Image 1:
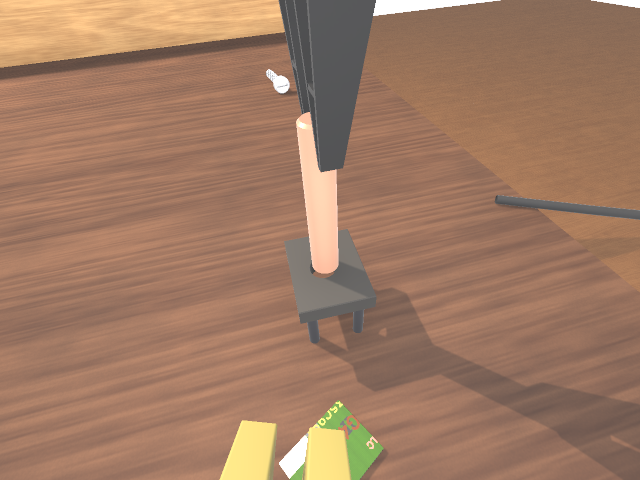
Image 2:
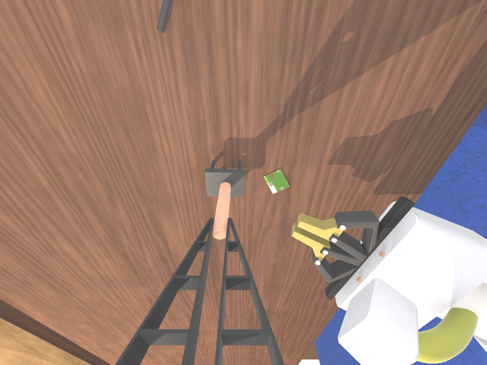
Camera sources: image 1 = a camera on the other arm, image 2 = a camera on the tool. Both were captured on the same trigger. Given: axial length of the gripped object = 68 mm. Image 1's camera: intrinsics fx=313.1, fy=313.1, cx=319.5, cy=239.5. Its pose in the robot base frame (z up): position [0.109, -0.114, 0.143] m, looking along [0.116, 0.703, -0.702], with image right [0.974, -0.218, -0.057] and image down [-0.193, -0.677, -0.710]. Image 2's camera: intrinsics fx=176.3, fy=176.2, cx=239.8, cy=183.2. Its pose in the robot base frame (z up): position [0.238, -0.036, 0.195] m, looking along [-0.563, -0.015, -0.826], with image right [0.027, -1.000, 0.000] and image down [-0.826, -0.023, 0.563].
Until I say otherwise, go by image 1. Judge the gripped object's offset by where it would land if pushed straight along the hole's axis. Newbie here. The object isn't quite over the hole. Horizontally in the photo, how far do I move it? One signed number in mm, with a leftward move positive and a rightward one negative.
+1.2 mm

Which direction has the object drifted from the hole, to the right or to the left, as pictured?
It has drifted to the right.

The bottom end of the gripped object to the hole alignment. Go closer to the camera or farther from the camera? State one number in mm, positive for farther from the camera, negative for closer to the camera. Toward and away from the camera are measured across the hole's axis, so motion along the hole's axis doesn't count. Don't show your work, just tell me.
-0.2

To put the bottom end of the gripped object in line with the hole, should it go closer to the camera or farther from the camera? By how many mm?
closer, 0.2 mm

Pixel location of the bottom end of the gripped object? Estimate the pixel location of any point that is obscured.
(325, 264)

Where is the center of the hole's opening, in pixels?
(322, 267)

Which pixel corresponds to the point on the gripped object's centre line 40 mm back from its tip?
(320, 192)

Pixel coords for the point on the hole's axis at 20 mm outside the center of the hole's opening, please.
(320, 235)

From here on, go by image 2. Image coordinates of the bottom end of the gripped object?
(225, 186)

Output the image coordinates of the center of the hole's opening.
(225, 186)

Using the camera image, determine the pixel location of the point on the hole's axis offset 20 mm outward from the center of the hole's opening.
(224, 197)

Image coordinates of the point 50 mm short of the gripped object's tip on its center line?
(221, 219)

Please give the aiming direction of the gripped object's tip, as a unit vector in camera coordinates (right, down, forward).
[0.00, -0.56, 0.83]

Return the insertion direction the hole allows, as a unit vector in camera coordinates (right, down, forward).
[0.00, -0.56, 0.83]

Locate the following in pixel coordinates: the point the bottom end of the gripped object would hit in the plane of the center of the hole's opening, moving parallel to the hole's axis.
(225, 185)

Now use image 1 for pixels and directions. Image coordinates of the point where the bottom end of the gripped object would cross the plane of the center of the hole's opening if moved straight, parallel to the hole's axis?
(325, 266)
